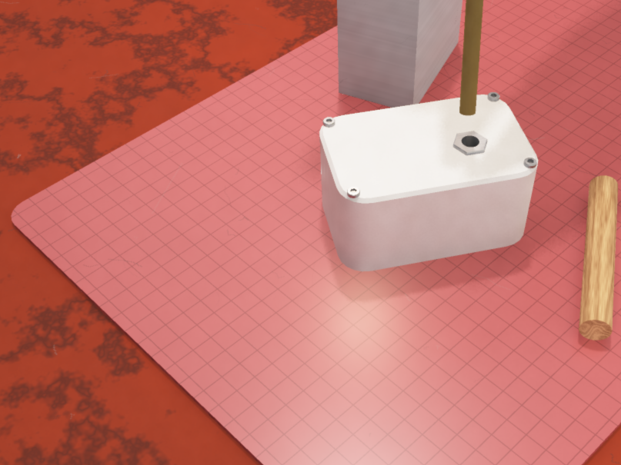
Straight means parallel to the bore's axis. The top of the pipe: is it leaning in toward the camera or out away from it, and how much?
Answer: Out away from the camera, 16 degrees
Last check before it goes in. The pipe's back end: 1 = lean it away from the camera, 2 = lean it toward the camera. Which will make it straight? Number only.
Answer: 2
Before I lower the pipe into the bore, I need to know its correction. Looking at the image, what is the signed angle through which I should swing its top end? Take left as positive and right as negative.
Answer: -3°
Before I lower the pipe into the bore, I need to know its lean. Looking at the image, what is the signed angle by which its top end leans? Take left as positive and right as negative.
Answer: 3°
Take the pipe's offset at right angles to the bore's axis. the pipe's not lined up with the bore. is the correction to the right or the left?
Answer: to the right
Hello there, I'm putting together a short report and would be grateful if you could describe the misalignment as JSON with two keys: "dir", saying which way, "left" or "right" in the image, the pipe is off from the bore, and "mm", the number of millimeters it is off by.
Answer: {"dir": "left", "mm": 2.7}
